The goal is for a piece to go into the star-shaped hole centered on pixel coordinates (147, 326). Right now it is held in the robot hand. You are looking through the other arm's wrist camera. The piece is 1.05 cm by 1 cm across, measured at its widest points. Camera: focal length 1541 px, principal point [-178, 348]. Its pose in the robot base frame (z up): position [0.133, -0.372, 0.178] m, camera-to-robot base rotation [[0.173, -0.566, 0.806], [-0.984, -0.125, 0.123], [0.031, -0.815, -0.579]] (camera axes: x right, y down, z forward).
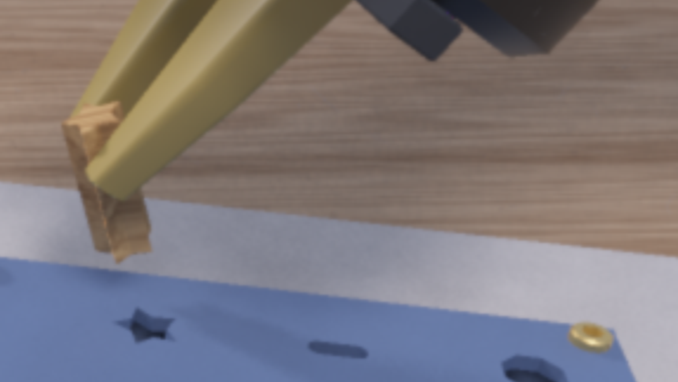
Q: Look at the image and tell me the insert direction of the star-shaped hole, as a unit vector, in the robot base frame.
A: [0.00, 0.00, -1.00]
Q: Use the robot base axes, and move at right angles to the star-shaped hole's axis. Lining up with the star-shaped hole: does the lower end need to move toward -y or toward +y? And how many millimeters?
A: 4.7 mm -y
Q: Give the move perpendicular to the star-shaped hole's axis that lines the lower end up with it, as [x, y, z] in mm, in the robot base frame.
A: [-12.5, -4.7, 0.0]
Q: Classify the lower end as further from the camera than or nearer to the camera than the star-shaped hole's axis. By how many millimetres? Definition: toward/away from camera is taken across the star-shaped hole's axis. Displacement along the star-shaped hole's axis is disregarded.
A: 12.1 mm further
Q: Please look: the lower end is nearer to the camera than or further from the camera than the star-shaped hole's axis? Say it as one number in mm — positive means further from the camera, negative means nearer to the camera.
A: 12.1
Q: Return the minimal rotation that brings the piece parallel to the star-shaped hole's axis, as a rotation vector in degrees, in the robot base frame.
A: [20, 4, 0]
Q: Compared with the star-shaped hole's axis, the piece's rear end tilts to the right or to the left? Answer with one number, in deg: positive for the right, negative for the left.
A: -19
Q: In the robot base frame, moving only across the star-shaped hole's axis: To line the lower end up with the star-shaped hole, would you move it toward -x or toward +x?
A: -x
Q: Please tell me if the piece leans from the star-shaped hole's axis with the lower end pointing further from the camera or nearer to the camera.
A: further
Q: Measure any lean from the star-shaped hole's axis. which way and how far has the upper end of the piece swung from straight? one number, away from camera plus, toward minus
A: -6°
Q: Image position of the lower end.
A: [126, 246]
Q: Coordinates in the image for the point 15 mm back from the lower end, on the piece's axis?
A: [108, 175]
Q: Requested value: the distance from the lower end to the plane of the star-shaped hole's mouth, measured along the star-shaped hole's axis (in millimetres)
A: 7.8
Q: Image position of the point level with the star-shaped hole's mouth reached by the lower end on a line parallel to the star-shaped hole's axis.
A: [120, 284]
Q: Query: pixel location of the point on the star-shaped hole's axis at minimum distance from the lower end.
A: [154, 288]
